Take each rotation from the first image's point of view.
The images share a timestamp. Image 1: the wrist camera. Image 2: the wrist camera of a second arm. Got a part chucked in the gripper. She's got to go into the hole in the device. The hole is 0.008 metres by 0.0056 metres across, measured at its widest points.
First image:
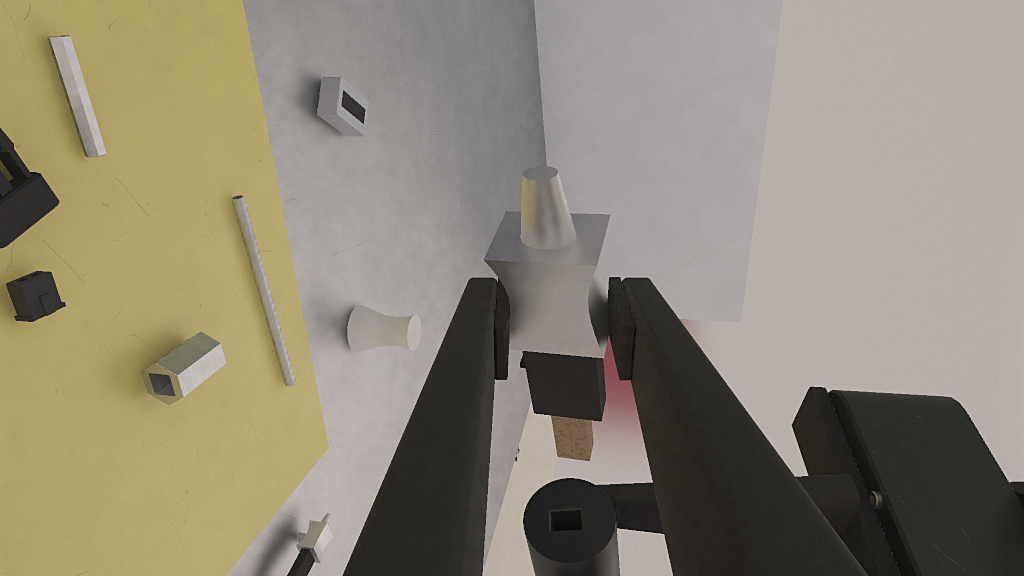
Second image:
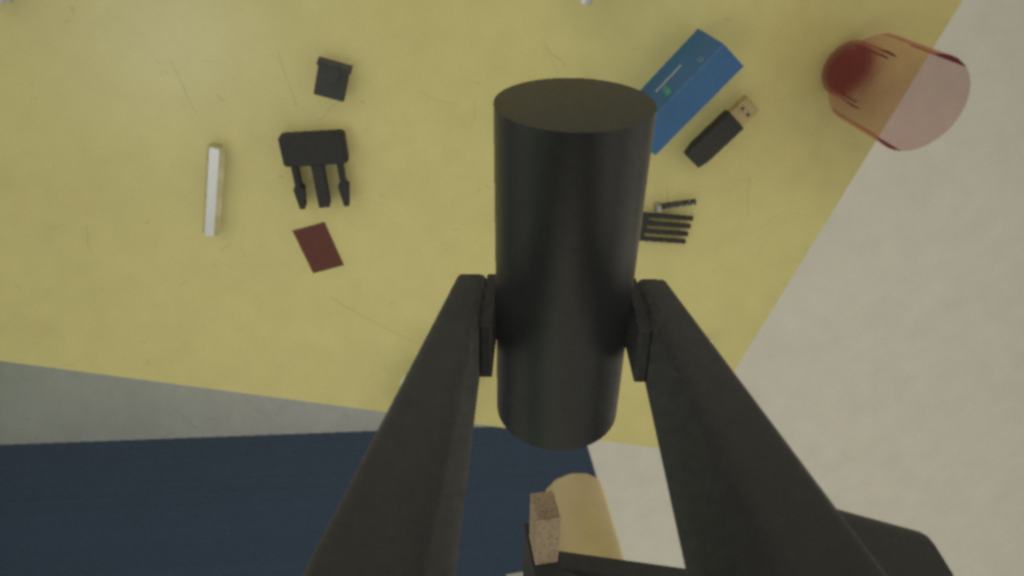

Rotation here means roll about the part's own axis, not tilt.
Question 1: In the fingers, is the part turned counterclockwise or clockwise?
clockwise
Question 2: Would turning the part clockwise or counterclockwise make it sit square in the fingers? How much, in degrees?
counterclockwise, 14 degrees
